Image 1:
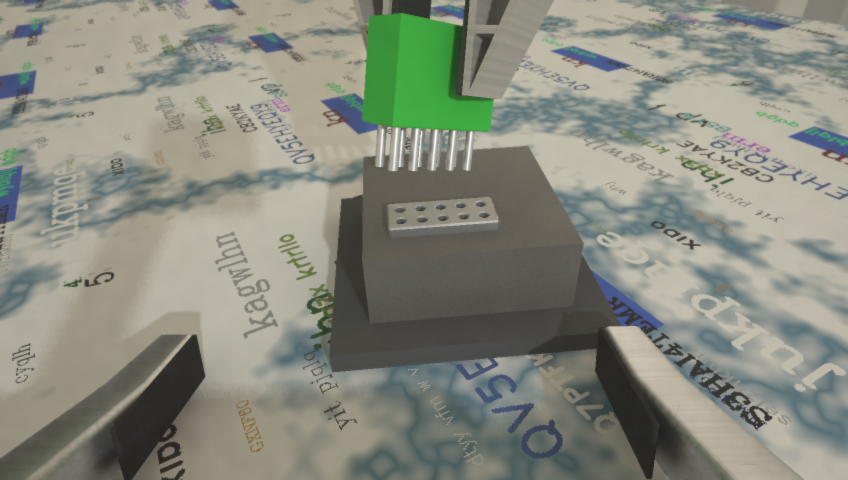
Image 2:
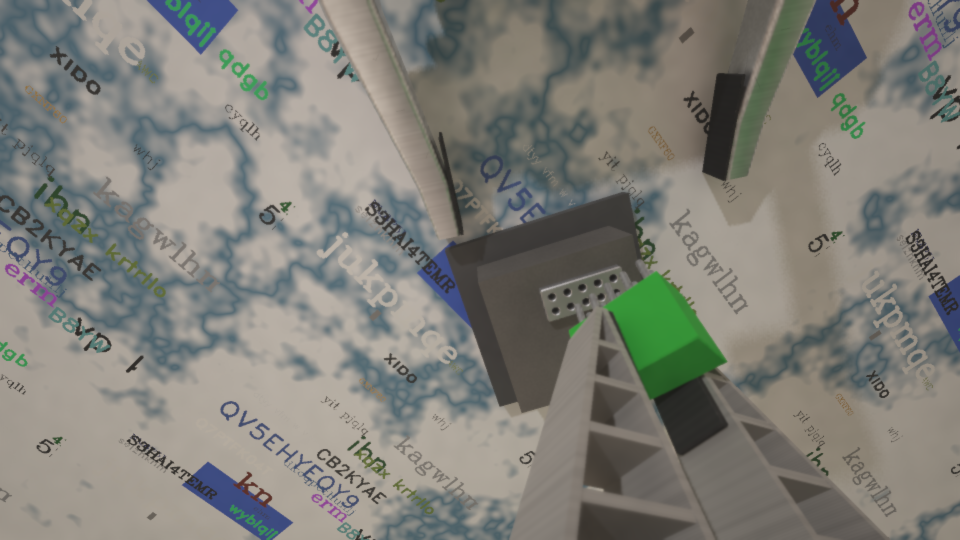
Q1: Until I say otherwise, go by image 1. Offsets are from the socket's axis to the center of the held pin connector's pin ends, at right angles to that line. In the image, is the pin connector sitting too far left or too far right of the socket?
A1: Left
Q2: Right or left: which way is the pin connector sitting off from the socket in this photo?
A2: left
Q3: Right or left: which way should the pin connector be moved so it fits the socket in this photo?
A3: right
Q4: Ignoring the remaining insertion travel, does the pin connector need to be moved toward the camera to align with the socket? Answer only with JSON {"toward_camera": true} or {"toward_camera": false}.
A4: {"toward_camera": false}
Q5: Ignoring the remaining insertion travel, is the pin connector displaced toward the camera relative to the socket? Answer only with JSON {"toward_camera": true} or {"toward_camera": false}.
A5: {"toward_camera": true}
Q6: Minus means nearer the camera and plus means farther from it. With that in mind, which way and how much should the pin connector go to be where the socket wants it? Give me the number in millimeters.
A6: +6 mm
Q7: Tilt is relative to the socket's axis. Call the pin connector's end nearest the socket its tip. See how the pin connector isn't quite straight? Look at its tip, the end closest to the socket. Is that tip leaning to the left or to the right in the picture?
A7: Left
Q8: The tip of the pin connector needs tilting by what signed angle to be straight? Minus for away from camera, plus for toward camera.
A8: -20°
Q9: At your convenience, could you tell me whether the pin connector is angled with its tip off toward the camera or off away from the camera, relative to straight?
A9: Toward
